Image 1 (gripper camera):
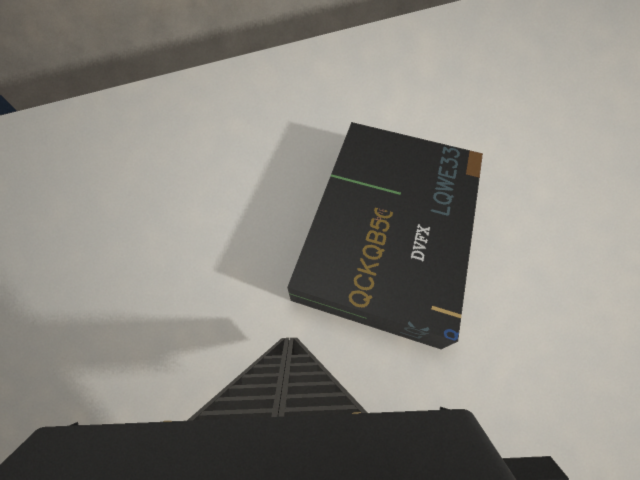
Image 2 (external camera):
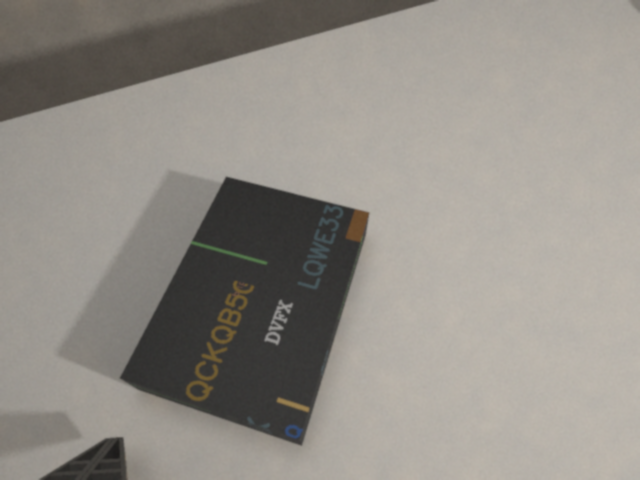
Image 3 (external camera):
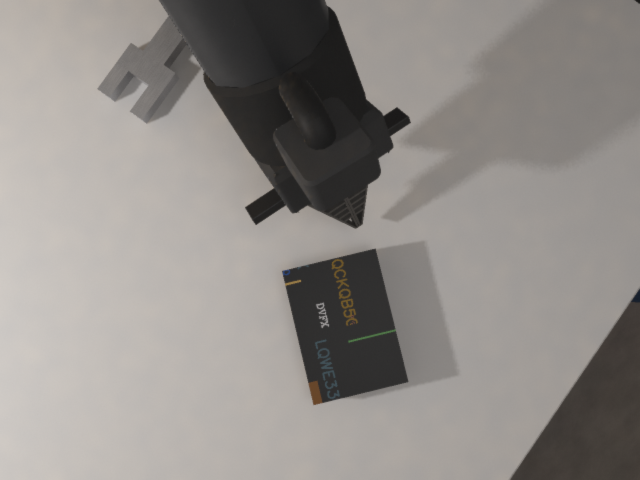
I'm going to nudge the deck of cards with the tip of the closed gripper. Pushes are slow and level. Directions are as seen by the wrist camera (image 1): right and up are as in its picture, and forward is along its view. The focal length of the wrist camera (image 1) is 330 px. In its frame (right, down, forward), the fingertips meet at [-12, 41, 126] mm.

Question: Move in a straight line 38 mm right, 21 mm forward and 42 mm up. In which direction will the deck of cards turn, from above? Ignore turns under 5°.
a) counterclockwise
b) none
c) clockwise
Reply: b
